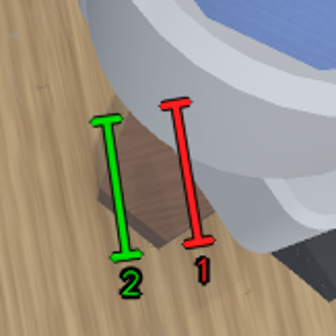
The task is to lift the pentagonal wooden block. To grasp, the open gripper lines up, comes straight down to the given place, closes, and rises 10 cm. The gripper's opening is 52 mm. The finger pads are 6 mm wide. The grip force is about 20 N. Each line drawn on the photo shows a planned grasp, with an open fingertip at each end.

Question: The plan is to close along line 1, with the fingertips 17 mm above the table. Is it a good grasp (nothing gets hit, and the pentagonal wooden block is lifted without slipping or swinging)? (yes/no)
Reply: yes
